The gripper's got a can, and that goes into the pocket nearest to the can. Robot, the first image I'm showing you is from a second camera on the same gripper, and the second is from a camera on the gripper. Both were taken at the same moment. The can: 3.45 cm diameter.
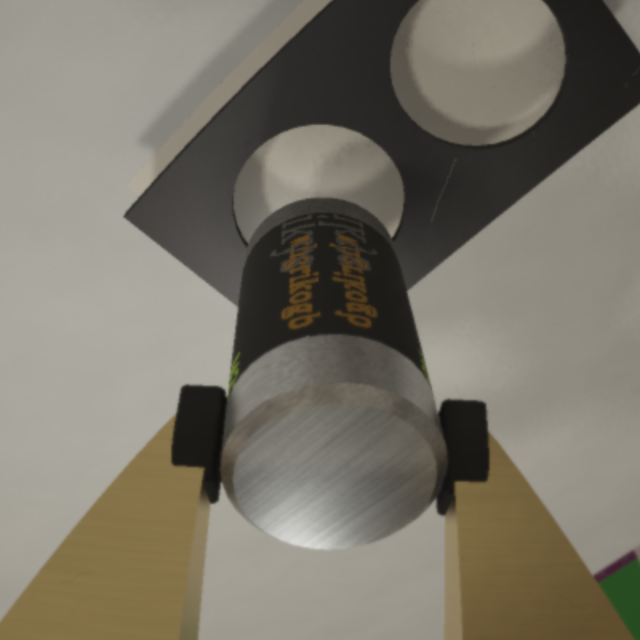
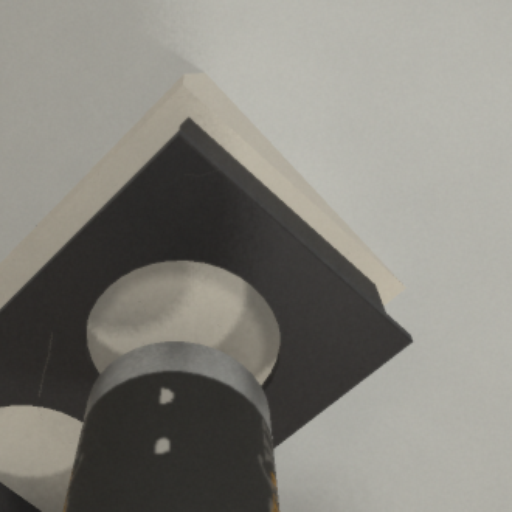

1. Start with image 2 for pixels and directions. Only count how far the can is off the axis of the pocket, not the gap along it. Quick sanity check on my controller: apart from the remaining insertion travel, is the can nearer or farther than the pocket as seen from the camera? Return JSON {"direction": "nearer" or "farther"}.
{"direction": "nearer"}

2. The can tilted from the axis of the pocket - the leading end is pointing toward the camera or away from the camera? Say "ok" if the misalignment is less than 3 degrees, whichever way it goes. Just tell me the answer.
ok
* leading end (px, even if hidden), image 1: [320, 264]
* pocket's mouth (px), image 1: [319, 207]
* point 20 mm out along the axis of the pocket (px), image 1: [321, 241]
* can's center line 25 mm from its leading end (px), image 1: [324, 322]
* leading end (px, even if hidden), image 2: [178, 410]
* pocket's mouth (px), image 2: [182, 347]
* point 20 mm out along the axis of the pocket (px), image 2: [178, 407]
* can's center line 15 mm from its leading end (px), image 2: [174, 469]
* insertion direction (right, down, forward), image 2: [0.05, -0.37, 0.93]
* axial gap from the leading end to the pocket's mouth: 25 mm
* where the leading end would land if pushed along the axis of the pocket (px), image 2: [182, 334]
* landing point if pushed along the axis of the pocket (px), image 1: [318, 219]
